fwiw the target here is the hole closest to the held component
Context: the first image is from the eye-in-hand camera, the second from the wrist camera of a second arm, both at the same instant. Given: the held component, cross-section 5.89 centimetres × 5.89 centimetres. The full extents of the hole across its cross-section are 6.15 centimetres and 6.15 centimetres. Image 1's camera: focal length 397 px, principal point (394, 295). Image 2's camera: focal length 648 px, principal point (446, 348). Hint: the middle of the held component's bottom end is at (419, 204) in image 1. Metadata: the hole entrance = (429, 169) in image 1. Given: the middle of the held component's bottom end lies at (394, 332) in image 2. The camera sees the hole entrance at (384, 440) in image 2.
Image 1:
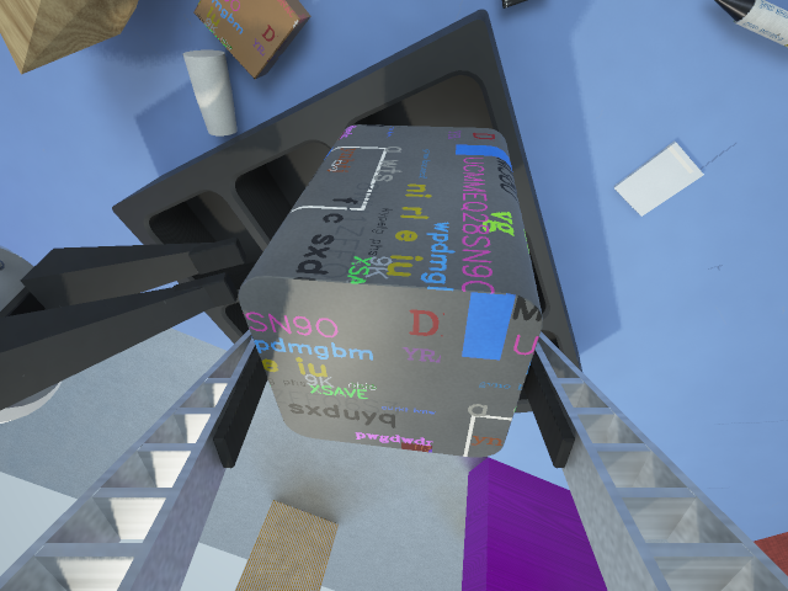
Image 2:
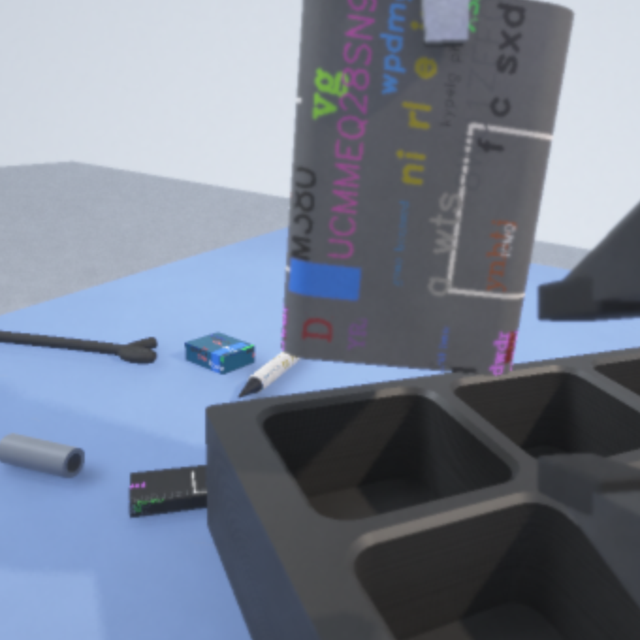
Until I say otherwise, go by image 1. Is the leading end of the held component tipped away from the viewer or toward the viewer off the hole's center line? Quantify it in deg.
toward, 1°

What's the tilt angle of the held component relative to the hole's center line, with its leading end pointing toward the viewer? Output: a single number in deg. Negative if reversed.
1

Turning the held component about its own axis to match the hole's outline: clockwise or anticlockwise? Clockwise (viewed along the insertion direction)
anticlockwise

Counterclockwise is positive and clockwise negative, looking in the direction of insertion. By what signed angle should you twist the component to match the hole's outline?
+24°

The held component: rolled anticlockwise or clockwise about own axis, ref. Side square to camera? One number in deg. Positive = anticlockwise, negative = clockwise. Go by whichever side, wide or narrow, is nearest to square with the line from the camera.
8

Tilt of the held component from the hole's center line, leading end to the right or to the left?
left

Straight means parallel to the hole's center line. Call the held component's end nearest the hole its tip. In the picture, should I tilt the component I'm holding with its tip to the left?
No
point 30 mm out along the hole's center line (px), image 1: (419, 198)
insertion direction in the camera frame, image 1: [0.20, -0.63, 0.75]
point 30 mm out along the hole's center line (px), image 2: (393, 349)
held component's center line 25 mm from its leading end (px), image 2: (405, 245)
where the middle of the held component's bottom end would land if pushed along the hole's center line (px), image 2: (384, 439)
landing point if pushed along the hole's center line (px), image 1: (430, 169)
